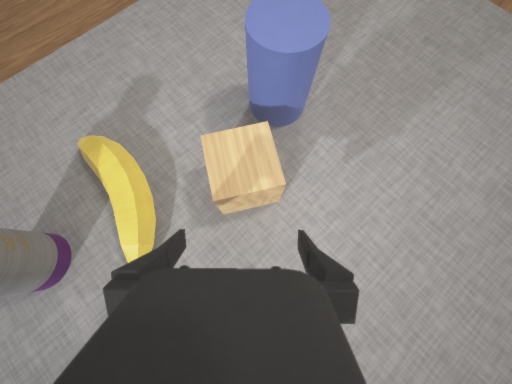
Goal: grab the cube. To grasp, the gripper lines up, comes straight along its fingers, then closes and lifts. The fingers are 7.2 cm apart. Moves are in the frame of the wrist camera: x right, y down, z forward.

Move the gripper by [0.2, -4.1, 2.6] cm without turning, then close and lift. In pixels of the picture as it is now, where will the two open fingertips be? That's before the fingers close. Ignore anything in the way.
[198, 177] and [293, 177]

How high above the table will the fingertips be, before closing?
5.2 cm

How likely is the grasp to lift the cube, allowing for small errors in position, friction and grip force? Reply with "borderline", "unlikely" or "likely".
likely

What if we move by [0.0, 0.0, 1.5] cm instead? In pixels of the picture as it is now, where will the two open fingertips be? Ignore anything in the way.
[192, 233] and [293, 234]

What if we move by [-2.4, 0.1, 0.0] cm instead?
[148, 239] and [259, 240]

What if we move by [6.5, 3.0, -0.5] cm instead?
[287, 288] and [403, 289]

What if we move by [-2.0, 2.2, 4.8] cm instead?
[179, 252] and [263, 252]

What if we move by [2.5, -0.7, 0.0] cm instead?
[224, 227] and [336, 227]

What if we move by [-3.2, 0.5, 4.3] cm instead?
[164, 233] and [250, 234]

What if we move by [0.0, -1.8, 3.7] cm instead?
[200, 206] and [289, 206]
